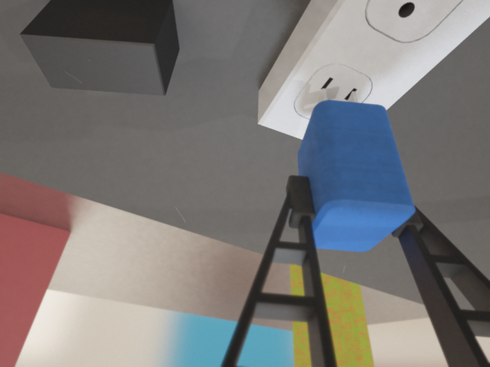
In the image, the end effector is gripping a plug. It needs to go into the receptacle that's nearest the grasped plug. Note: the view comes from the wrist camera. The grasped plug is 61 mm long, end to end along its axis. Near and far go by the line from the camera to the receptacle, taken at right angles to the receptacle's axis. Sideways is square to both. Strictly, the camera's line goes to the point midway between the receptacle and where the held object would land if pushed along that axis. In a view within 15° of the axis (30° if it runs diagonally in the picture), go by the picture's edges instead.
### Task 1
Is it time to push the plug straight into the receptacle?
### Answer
No. Twist the plug 19° clockwise, as seen from its back end. Then push it straight in.
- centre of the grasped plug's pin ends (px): (332, 104)
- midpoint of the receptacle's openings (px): (331, 97)
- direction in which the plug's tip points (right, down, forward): [0.06, -0.84, 0.54]
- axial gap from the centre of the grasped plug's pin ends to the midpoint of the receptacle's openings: 4.6 mm
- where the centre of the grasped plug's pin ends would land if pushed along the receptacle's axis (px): (331, 97)
